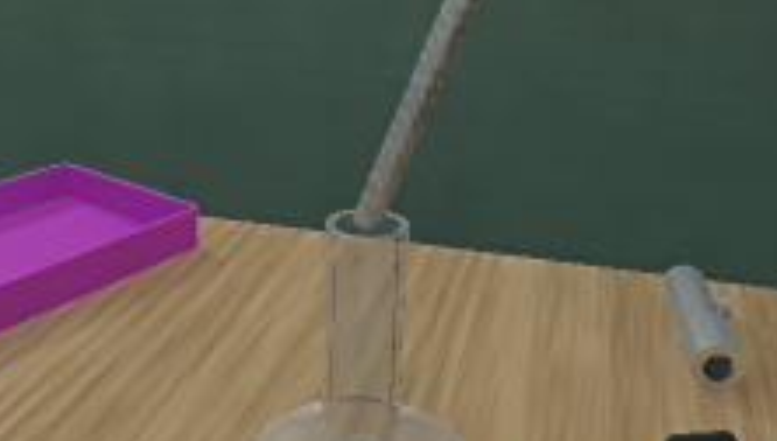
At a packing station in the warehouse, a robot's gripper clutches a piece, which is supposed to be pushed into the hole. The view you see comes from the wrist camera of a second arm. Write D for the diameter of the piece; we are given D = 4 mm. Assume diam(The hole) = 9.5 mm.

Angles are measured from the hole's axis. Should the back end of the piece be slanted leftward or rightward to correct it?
It should be slanted leftward.
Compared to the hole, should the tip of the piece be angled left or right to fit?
Right.
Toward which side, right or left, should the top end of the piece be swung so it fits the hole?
left
